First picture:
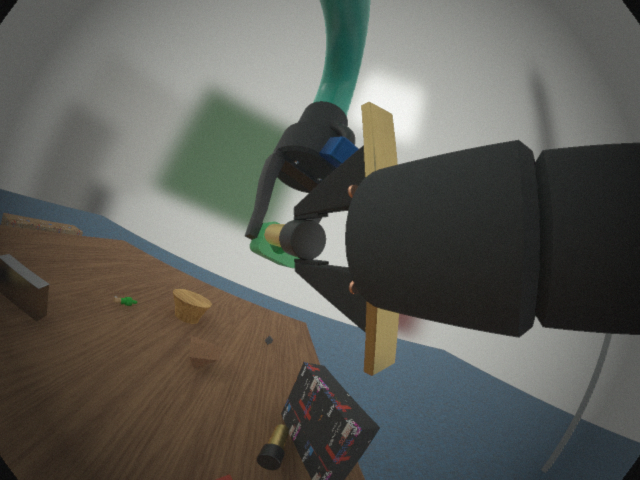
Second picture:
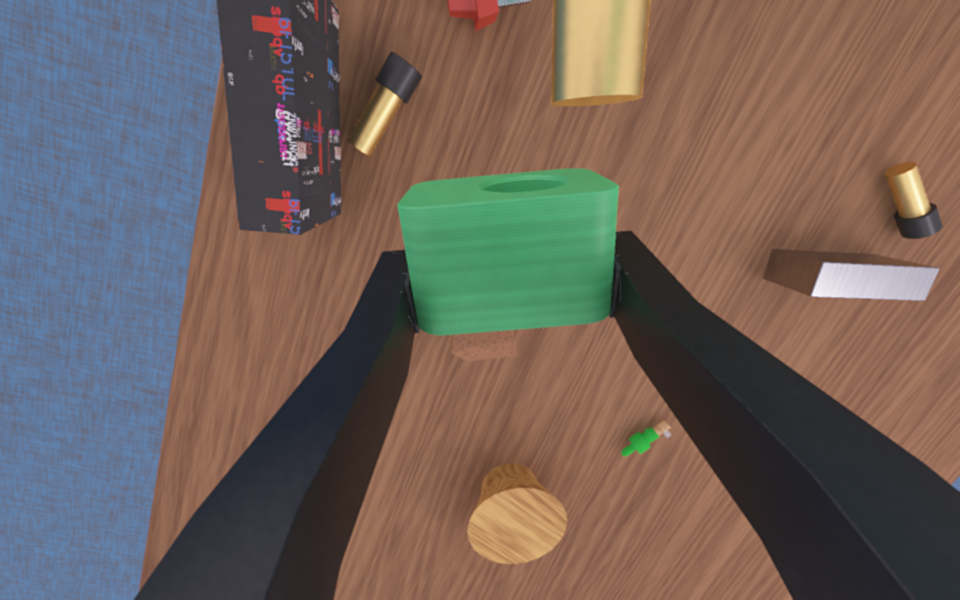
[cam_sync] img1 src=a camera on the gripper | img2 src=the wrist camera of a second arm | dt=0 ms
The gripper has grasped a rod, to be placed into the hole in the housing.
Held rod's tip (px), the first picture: (274, 234)
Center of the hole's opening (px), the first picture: (280, 243)
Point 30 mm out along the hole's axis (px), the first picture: (296, 244)
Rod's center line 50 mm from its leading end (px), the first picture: (301, 238)
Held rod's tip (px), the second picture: (595, 100)
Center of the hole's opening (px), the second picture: (523, 182)
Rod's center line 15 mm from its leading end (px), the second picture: (600, 11)
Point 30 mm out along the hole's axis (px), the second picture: (517, 19)
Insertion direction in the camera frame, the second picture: [0.08, 0.90, 0.44]
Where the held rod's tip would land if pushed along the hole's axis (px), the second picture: (592, 178)
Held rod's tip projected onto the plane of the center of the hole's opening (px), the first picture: (267, 234)
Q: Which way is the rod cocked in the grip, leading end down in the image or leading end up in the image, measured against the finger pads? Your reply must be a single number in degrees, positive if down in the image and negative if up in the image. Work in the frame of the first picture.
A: -4
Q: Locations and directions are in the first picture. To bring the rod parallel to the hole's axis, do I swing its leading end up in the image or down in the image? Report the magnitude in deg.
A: Down, 4°
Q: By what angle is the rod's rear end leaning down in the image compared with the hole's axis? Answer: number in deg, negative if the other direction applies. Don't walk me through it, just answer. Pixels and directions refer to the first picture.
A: 4
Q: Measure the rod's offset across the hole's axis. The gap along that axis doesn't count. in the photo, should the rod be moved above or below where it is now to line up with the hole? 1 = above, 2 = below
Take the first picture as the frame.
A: 2
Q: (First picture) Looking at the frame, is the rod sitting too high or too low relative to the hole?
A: Too high
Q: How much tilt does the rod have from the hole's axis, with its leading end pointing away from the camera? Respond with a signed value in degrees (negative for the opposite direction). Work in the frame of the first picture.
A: 4
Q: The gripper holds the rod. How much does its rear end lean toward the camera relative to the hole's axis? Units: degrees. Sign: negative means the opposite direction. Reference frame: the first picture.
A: 4
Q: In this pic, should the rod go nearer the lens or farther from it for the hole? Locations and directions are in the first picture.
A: Farther
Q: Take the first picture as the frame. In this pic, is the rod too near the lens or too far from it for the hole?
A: Too near
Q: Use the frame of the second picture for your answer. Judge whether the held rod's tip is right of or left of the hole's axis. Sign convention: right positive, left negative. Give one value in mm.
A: 14.8
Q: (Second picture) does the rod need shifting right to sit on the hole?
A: no
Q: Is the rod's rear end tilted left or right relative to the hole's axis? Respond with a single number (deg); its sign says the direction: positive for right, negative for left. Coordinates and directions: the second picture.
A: 1
